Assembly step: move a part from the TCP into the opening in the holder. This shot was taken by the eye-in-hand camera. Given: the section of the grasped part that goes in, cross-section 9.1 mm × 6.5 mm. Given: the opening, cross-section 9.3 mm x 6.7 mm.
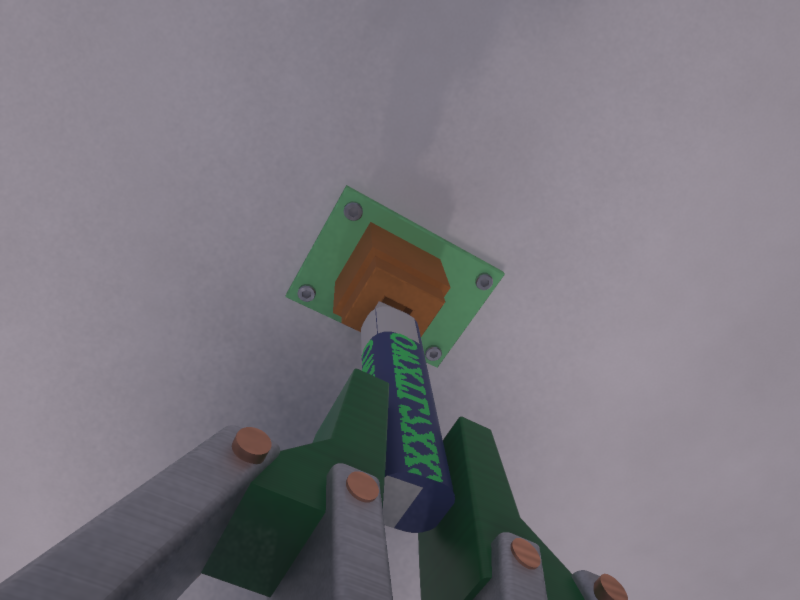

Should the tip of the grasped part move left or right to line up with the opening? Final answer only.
right
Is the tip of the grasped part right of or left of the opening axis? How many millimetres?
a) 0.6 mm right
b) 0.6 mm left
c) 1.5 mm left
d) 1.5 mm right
c
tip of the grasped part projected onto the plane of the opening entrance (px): (386,298)
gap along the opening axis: 10.8 mm
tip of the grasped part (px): (388,316)
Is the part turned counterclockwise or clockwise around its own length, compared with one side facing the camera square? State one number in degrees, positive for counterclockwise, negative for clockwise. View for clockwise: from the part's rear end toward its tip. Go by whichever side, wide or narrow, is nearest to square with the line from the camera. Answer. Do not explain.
-34
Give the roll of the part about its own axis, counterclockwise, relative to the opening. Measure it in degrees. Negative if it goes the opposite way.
2
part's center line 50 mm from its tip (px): (403,446)
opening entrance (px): (393,313)
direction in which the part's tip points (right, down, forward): [-0.08, -0.45, 0.89]
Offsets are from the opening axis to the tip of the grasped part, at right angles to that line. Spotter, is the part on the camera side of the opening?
Yes
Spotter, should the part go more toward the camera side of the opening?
No
